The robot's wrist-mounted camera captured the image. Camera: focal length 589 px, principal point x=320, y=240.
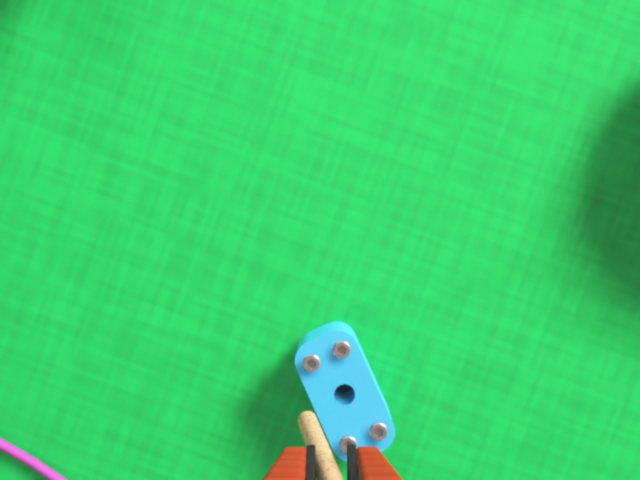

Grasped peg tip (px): x=307, y=420
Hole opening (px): x=344, y=394
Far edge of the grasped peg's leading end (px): x=306, y=429
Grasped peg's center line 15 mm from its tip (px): x=317, y=448
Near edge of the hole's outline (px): x=344, y=384
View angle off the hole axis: 15.5°
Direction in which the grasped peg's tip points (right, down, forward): [-0.16, -0.06, 0.98]
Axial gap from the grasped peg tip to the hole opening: 28 mm
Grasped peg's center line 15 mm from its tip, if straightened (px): x=304, y=444
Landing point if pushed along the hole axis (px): x=310, y=386
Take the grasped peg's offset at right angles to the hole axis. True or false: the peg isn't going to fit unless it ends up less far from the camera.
False
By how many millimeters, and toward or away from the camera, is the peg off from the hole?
2 mm toward the camera.
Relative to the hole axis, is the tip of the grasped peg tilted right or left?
Left
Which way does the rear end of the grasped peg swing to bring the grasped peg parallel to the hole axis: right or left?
Left
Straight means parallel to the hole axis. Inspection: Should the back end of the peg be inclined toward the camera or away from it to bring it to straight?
The back end should be inclined 2.9° toward the camera.
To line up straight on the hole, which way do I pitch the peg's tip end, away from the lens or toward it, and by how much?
Away from the lens, 2.9°
